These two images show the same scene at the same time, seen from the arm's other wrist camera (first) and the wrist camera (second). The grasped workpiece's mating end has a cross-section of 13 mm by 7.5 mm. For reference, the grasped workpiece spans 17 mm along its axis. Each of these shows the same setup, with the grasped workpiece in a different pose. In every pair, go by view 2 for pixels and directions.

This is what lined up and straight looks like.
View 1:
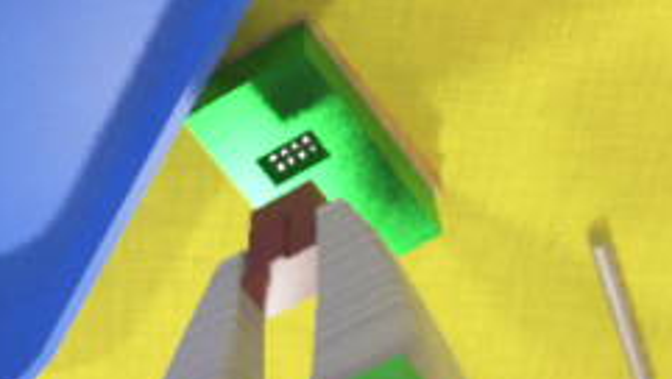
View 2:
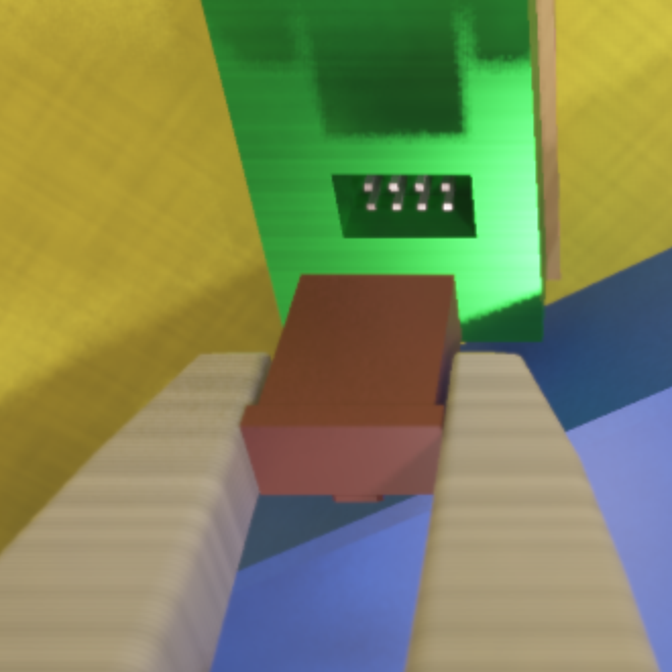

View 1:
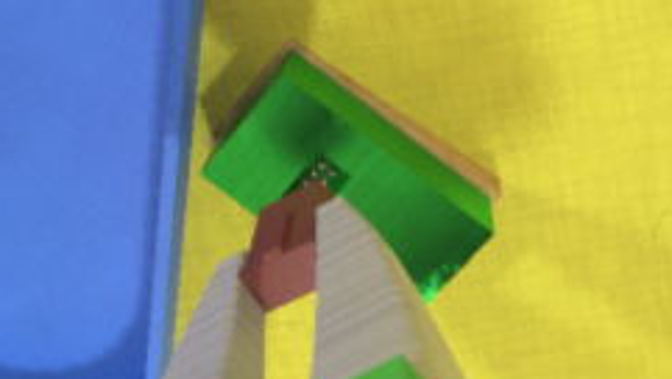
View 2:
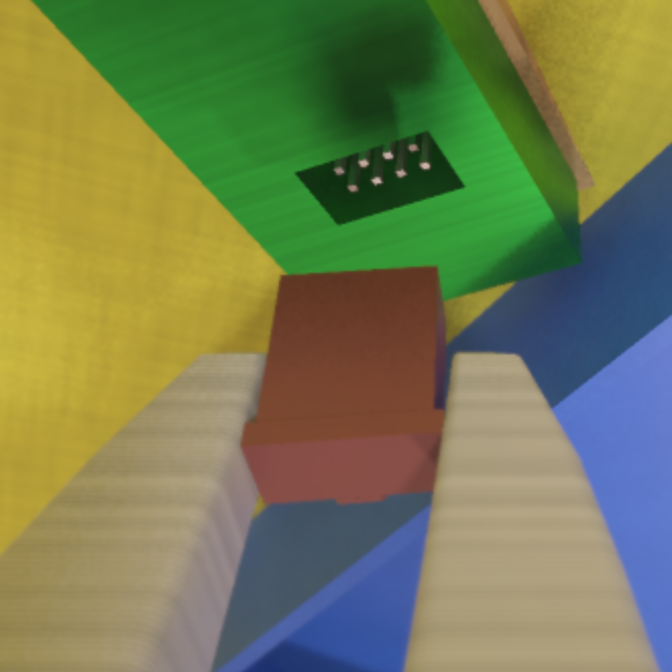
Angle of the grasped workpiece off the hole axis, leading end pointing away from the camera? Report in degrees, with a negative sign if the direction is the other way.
+3
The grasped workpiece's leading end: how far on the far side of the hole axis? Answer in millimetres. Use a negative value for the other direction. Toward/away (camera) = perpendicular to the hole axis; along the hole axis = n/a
+3.2
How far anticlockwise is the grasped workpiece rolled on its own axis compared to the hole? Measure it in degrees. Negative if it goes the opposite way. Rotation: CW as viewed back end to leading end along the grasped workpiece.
-20
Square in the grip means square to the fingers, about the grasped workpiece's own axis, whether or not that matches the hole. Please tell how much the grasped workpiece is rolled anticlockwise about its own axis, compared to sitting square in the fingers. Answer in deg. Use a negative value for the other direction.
0

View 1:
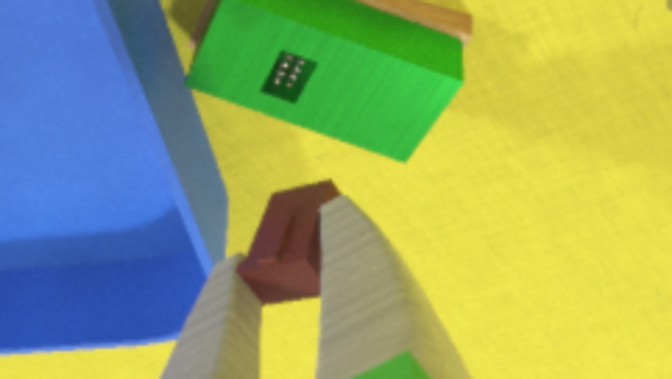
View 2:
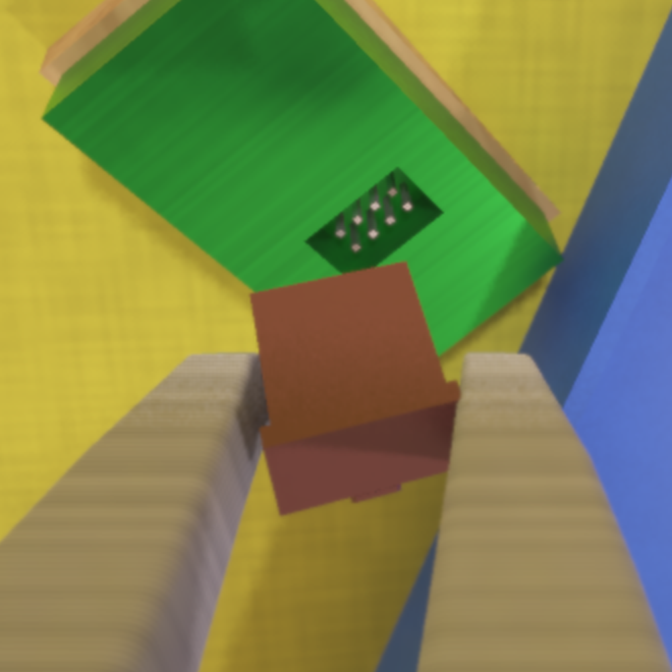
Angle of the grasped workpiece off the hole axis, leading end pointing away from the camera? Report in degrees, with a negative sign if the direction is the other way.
-10
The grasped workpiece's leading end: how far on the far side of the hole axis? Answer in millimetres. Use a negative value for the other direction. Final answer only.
-6.6
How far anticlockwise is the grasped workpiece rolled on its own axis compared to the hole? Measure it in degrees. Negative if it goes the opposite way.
-35
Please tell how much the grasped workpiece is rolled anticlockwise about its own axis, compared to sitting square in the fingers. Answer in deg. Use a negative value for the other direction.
-2

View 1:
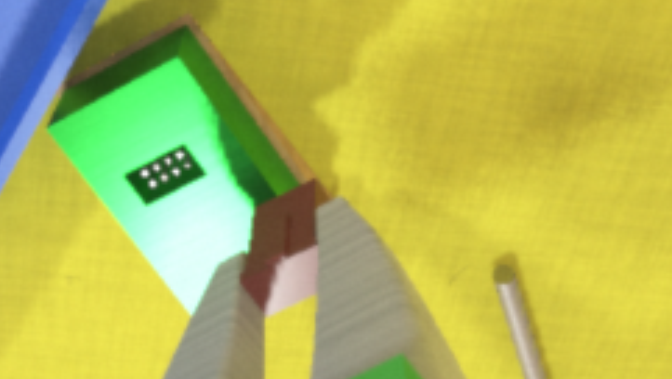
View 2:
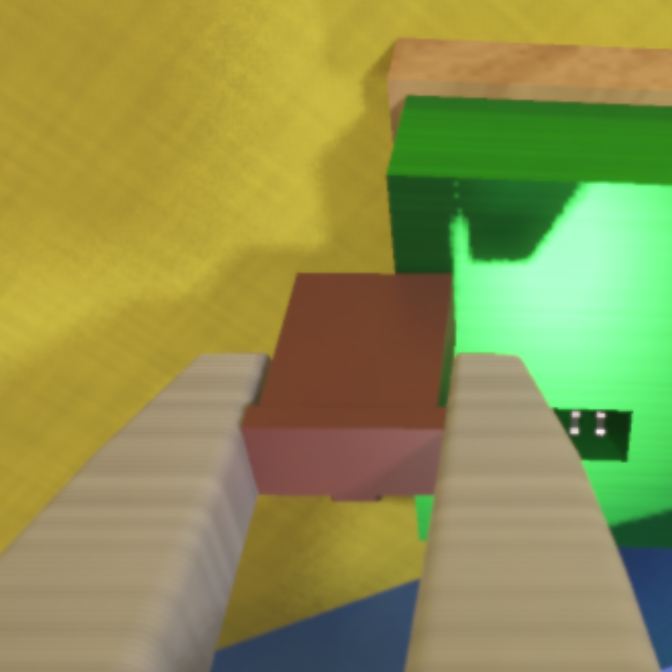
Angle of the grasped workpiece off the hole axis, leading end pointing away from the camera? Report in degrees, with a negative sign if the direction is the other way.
-1
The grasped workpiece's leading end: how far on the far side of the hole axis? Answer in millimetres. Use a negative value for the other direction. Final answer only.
-15.5
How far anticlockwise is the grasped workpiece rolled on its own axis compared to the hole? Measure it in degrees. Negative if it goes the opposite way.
+1
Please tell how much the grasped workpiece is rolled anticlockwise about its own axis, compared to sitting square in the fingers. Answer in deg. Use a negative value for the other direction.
-2

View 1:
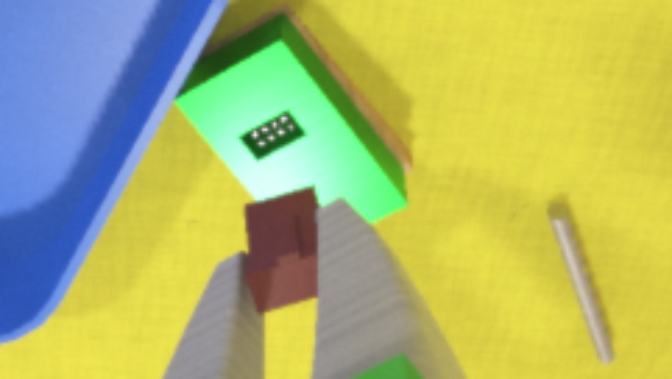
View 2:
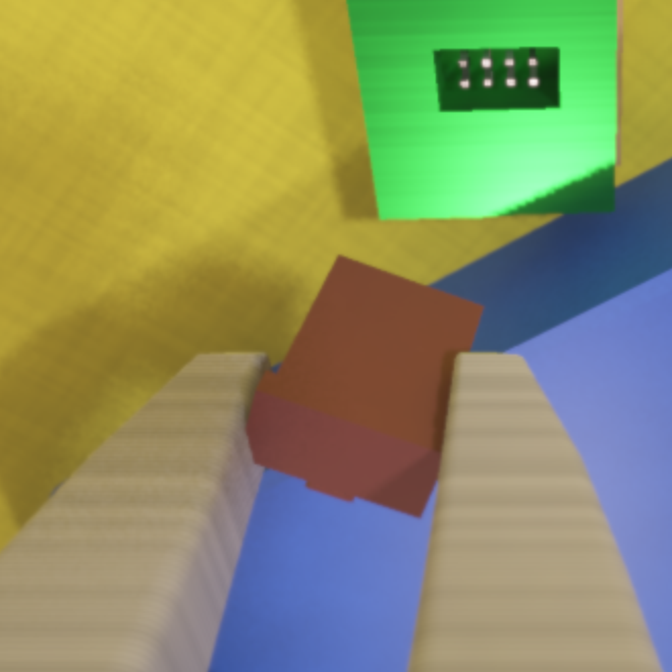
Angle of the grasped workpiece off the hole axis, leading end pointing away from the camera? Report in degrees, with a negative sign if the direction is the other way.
+1
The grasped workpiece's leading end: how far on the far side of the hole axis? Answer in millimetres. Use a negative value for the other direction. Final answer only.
+5.8
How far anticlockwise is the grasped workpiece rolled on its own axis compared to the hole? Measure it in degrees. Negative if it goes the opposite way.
-20
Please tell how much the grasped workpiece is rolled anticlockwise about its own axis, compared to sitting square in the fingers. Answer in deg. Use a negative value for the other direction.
-20

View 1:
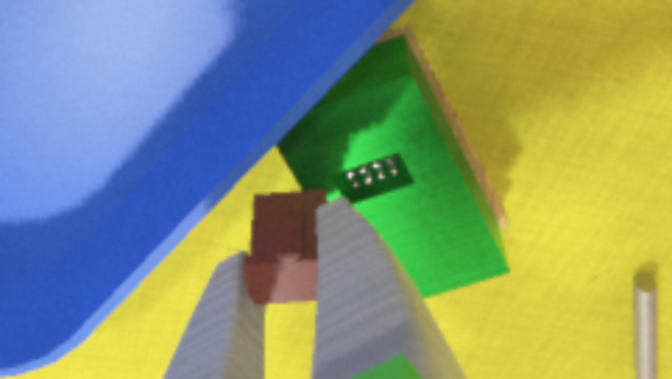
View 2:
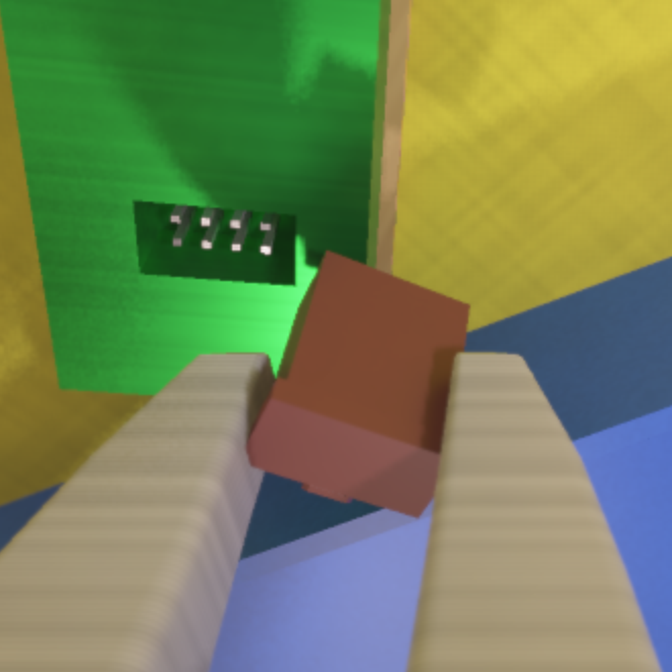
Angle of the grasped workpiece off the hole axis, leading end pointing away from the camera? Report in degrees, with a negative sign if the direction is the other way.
-5
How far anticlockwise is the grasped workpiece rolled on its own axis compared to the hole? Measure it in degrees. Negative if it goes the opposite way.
-19
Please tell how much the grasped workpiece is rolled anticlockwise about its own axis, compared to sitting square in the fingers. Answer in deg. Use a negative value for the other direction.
-28
